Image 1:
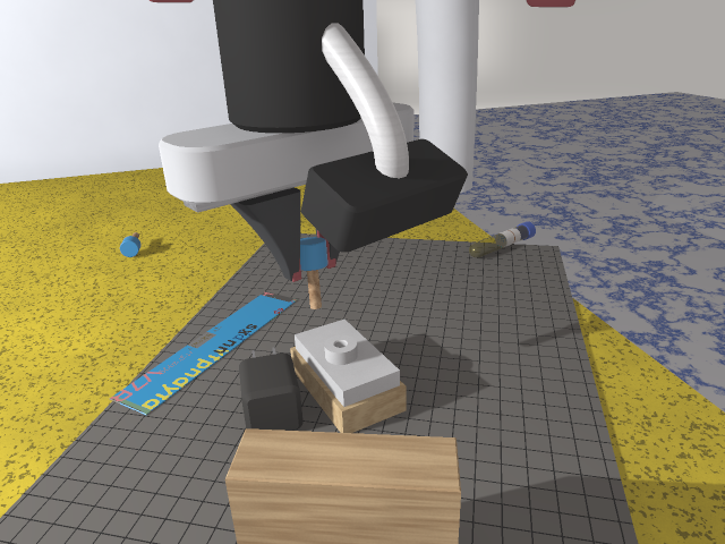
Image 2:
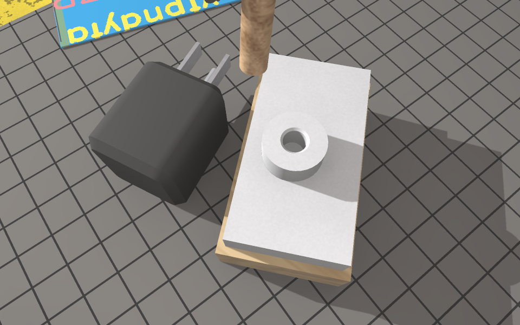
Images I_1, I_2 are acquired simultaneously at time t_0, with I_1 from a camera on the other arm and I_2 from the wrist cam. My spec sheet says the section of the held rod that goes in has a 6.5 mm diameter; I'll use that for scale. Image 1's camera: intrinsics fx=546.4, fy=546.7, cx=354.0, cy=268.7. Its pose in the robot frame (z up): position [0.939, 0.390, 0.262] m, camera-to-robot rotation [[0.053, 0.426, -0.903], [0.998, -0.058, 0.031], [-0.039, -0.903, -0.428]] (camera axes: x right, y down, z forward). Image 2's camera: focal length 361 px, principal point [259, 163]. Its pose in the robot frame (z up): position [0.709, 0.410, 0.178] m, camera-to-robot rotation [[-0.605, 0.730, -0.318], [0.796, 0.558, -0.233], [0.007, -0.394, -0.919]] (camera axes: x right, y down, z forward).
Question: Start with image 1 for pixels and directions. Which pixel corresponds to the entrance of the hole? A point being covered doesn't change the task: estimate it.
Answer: [340, 343]
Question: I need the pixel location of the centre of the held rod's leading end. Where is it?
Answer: [316, 307]
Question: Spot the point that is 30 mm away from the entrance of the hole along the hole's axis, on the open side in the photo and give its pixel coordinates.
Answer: [338, 299]
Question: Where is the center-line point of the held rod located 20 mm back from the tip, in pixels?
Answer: [312, 273]
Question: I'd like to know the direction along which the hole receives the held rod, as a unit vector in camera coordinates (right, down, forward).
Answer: [0.04, 0.90, 0.43]
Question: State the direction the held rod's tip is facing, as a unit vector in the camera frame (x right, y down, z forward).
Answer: [0.07, 0.95, 0.30]
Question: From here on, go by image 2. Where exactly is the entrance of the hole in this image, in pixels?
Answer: [295, 140]
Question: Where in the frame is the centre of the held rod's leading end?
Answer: [253, 65]
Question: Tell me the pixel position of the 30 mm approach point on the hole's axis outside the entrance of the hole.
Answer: [308, 77]
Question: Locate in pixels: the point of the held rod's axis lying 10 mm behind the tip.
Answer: [256, 29]
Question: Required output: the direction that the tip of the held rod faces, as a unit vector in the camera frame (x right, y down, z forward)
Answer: [-0.07, 0.51, 0.86]
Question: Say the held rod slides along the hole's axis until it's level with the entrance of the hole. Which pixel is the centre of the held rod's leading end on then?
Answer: [254, 124]
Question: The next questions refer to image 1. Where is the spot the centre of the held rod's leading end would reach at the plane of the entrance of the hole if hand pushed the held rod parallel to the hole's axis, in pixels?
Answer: [319, 347]
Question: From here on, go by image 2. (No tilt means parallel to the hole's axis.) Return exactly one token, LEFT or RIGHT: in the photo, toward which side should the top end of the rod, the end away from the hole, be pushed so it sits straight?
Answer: LEFT
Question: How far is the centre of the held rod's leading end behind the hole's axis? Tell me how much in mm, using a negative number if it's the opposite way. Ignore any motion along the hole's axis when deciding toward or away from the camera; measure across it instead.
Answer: 3.9
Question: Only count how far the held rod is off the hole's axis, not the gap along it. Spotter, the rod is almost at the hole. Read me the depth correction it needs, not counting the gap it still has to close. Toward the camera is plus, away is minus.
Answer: +3.9 mm
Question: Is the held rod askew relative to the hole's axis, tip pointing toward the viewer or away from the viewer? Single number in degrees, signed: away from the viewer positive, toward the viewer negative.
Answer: -7.6
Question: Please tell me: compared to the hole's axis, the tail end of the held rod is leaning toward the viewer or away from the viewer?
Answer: away
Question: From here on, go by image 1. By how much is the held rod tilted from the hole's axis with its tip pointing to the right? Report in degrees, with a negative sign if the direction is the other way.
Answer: 1.2
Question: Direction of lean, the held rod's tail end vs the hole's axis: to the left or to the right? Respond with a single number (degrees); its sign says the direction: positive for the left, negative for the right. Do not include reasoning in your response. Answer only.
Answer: 1.2
